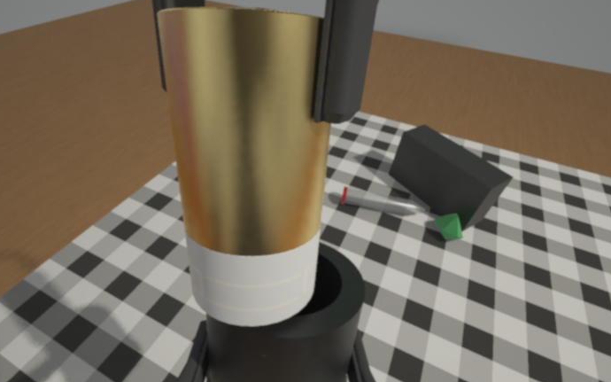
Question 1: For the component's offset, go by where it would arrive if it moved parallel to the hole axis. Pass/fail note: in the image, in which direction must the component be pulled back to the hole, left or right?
Right
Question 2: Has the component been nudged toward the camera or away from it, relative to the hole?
Toward it
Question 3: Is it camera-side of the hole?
Yes.
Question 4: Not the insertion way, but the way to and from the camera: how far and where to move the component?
6.3 mm farther from the camera
